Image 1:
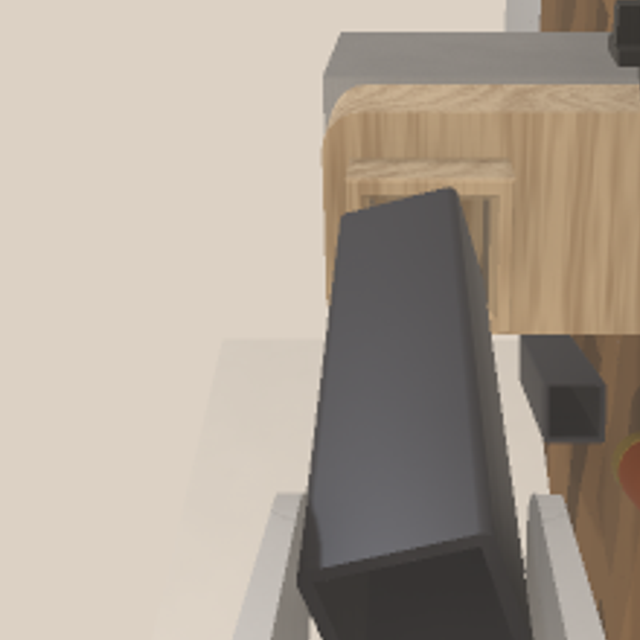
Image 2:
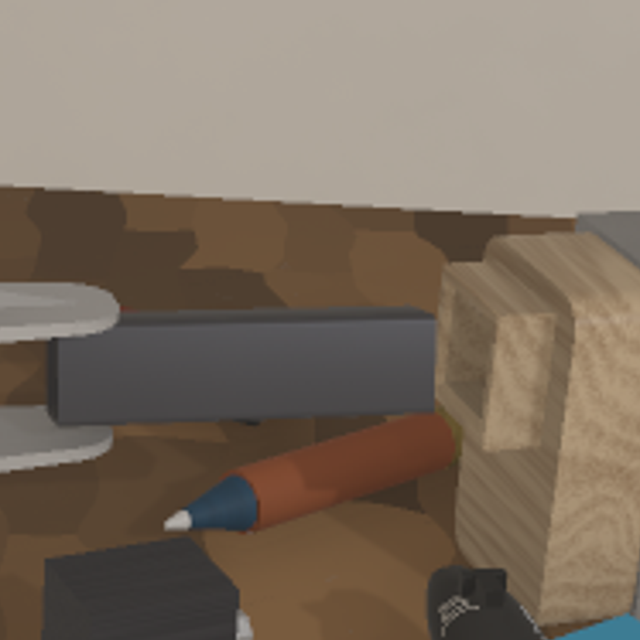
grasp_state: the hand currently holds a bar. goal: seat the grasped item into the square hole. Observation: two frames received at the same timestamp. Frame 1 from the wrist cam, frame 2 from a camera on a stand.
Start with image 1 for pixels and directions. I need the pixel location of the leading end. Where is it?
(412, 251)
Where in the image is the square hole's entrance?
(430, 258)
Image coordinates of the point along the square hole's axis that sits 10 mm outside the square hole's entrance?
(430, 282)
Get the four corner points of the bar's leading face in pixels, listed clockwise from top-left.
(337, 215), (455, 184), (485, 286), (373, 314)
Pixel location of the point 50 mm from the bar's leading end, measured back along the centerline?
(416, 457)
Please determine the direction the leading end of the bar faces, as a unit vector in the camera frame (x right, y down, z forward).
[0.00, -0.43, 0.90]
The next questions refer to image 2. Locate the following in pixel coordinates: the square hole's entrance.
(462, 356)
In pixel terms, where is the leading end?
(421, 358)
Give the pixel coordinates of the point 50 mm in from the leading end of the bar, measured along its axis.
(176, 365)
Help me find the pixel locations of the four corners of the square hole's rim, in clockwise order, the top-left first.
(448, 289), (488, 327), (477, 424), (438, 382)
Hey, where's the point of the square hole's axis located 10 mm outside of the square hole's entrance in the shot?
(418, 359)
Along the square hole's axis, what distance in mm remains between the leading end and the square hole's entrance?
12 mm
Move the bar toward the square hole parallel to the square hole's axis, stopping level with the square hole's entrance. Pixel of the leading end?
(476, 354)
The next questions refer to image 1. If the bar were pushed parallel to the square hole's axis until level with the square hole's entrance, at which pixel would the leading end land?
(413, 224)
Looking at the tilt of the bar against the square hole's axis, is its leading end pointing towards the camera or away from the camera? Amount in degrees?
Towards, 7 degrees
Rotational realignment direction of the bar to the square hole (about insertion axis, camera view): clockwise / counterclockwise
clockwise
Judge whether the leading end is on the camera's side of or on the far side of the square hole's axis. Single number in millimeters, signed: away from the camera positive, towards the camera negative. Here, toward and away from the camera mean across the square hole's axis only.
-7
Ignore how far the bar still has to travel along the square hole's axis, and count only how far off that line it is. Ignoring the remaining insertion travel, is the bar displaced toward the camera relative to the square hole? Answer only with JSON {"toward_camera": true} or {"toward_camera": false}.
{"toward_camera": true}
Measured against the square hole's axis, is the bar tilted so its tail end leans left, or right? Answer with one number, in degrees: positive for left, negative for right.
-1
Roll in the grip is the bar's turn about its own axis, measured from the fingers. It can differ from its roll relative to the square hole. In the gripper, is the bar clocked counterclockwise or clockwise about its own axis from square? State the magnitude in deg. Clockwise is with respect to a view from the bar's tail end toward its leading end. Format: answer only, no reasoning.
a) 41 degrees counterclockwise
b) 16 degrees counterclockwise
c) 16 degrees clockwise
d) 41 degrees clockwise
b
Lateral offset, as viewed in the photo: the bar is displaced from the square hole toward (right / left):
Left
